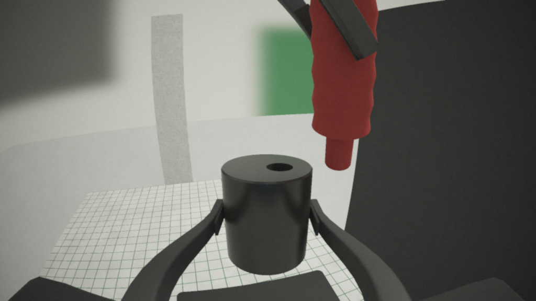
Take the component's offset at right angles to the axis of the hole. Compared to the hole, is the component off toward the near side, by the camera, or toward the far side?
Toward the near side, 4.0 mm.

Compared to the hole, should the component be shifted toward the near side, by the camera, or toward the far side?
Toward the far side, 4.0 mm.

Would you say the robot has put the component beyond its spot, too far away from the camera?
No

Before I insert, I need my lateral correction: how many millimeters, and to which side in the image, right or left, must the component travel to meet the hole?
26.1 mm, left

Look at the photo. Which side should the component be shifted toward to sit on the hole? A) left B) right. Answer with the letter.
A

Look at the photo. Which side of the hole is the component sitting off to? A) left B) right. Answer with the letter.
B

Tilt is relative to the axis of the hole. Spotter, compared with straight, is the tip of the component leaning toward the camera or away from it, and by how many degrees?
Away from the camera, 18.5°

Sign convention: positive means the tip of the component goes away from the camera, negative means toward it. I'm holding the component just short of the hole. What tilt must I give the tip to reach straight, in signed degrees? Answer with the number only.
-18.5
